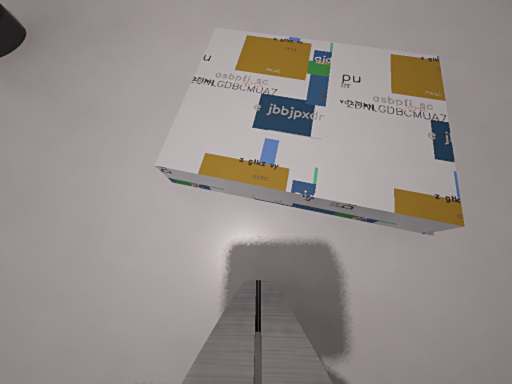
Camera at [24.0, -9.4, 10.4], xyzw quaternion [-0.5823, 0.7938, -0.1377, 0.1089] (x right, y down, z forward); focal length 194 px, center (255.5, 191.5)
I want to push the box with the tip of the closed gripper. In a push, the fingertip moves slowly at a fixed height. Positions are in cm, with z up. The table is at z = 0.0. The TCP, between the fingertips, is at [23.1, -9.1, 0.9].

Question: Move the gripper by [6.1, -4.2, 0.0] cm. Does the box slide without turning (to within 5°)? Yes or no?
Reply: Yes

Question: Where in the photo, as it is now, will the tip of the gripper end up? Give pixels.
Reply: [296, 148]

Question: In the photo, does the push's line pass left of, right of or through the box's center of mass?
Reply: Through it

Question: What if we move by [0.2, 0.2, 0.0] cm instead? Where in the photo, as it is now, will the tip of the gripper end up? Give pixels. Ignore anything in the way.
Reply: [251, 280]

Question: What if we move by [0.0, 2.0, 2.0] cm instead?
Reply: [203, 309]

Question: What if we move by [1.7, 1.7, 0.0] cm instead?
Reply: [212, 258]

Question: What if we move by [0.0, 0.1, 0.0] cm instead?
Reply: [256, 285]

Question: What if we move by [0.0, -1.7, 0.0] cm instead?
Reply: [293, 272]
